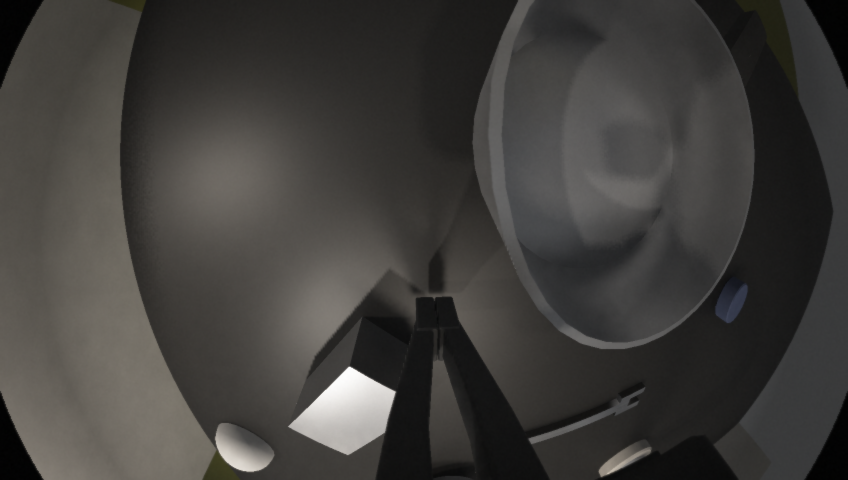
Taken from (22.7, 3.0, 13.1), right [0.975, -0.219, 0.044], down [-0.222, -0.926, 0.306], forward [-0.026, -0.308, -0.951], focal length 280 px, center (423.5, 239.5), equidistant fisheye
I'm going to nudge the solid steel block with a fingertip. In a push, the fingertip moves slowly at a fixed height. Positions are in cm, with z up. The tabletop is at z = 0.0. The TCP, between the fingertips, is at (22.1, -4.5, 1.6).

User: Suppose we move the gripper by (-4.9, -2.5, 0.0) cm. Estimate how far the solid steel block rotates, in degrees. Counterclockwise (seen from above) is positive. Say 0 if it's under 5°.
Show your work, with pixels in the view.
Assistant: The push goes from (433, 312) to (355, 365).
In the view, it goes mostly left.
The center of mass is at (353, 393). Projected to the push's height, it's at (354, 387).
The push's line passes above the center of mass.
Pushing left, above the center of mass, turns it counterclockwise.
Answer: 16
